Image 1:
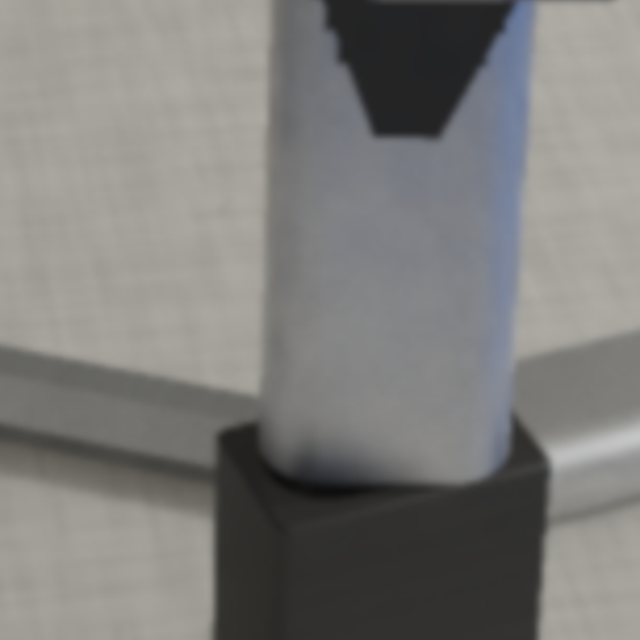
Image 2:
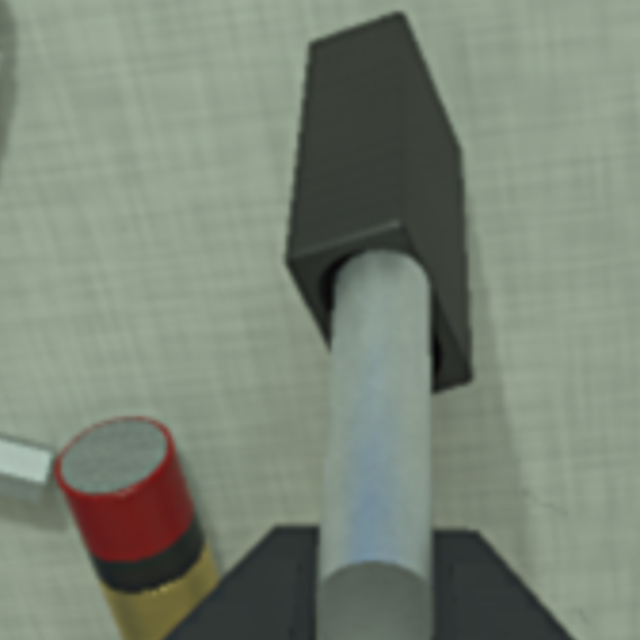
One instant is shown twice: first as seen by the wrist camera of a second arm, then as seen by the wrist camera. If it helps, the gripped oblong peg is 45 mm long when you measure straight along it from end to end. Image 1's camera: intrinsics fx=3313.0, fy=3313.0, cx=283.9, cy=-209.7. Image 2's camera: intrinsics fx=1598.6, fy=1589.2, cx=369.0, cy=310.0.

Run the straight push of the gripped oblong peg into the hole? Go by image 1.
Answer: Not yet. Twist the gripped oblong peg 22° anticlockwise, as seen from its rear end. Then slide it straight in.
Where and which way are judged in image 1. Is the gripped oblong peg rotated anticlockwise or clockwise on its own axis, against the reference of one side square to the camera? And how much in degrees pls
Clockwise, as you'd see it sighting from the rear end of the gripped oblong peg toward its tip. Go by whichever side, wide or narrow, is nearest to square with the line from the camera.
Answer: 4° anticlockwise
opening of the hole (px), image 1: [383, 444]
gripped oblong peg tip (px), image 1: [383, 443]
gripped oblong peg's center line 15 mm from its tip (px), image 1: [390, 283]
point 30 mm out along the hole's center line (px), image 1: [398, 117]
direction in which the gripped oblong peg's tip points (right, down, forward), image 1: [-0.02, 0.90, 0.44]
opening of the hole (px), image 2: [381, 323]
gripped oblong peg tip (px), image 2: [381, 324]
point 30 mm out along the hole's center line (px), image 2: [376, 515]
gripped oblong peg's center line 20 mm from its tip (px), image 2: [378, 446]
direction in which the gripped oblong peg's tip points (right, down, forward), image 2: [0.02, -0.60, 0.80]
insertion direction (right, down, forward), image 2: [0.02, -0.60, 0.80]
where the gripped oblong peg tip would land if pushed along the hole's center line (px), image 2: [381, 323]
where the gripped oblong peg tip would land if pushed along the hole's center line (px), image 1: [383, 444]
